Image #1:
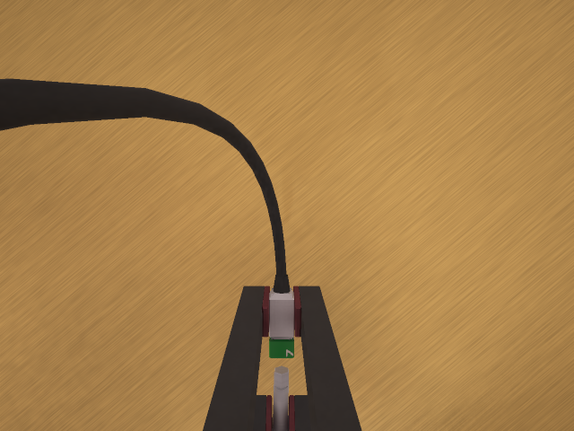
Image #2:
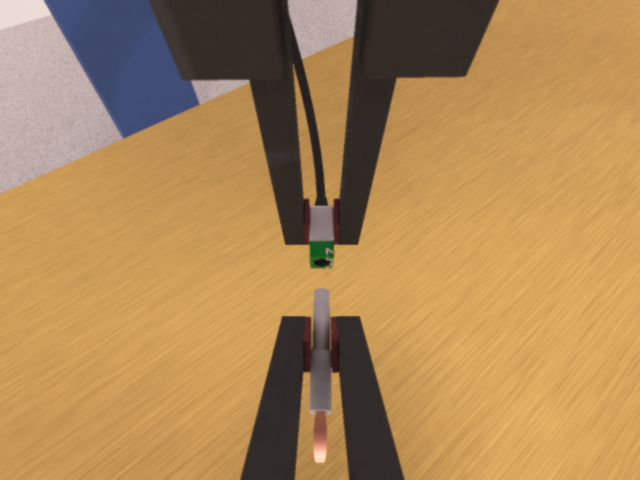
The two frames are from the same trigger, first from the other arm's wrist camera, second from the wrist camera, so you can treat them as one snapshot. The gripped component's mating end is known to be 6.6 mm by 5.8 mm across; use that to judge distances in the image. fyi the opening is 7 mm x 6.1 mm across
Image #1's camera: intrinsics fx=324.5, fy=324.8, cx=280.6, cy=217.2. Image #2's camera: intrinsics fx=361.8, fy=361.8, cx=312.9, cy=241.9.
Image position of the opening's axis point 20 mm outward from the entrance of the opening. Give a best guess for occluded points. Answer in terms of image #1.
[281, 401]
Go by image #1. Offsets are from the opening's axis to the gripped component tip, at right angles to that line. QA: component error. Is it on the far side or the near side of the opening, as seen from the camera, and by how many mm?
Far side, 4.2 mm
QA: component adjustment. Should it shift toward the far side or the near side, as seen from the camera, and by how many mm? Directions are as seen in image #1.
Near side, 4.2 mm
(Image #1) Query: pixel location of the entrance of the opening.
[281, 351]
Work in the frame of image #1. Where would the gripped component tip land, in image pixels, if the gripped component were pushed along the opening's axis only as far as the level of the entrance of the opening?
[281, 346]
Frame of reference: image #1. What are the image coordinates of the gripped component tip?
[281, 369]
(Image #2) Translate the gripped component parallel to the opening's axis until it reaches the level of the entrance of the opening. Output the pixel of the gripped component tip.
[321, 267]
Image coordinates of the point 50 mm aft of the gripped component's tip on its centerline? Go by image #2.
[320, 444]
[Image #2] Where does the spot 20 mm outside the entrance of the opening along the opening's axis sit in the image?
[322, 313]
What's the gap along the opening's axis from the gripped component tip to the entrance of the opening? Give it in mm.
9.6 mm
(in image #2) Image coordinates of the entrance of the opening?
[321, 262]
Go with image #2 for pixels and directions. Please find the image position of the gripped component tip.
[321, 290]
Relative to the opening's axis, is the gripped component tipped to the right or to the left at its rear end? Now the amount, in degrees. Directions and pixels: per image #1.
Left, 1°
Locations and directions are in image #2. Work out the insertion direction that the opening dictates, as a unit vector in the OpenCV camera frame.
[0.01, -0.86, 0.51]
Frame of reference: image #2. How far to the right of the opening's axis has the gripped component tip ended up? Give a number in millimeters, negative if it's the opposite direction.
-0.1
